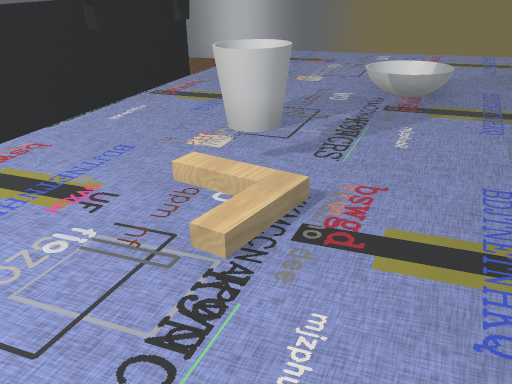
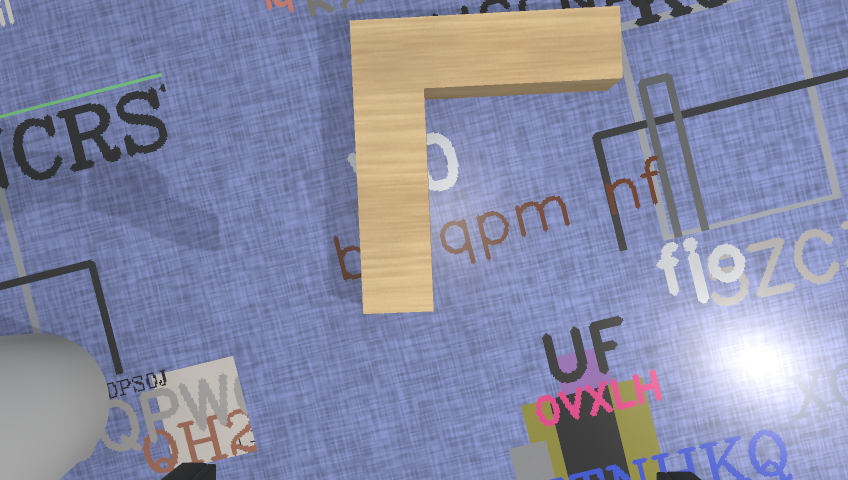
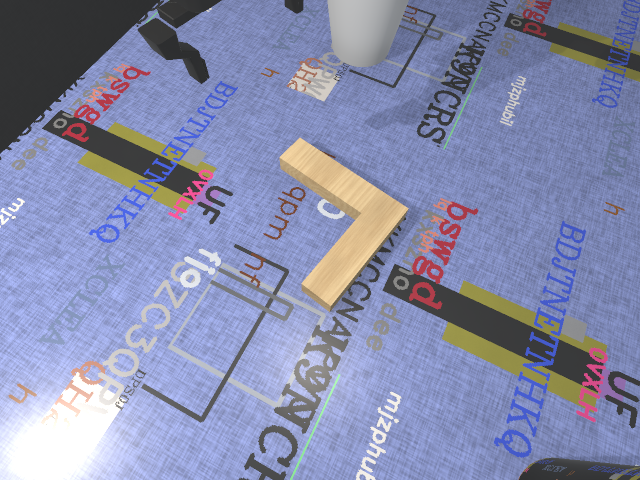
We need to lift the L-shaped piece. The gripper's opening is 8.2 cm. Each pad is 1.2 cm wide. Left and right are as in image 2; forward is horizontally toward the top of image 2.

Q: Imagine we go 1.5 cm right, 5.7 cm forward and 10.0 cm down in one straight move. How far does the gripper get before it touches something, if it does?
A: All the way
